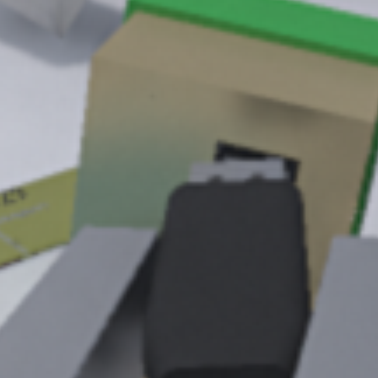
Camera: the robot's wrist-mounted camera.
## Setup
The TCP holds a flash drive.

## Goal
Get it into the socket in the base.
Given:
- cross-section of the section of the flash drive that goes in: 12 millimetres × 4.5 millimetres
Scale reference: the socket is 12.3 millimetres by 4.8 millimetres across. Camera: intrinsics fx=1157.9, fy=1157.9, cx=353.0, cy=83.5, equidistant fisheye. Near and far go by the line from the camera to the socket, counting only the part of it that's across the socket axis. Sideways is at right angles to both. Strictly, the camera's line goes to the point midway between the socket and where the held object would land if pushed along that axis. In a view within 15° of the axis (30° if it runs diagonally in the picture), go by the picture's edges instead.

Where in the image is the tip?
[238, 176]
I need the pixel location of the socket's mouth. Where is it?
[255, 164]
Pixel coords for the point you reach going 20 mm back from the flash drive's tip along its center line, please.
[234, 244]
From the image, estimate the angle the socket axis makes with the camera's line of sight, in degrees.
26
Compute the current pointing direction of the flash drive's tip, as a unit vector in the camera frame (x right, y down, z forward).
[-0.07, -0.31, 0.95]
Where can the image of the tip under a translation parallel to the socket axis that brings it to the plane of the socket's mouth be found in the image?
[256, 139]
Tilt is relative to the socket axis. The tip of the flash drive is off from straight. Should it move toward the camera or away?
toward
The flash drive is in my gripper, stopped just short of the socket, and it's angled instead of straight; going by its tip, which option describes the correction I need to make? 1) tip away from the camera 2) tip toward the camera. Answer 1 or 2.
2
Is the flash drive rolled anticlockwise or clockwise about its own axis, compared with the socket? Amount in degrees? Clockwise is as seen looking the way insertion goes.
13° anticlockwise
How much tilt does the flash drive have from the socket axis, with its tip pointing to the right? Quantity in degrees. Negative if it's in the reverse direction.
-9
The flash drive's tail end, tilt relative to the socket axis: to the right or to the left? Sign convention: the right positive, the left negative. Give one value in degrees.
9
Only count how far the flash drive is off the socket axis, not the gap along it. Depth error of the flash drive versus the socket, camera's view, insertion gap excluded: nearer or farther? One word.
nearer
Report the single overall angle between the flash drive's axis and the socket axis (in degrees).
11
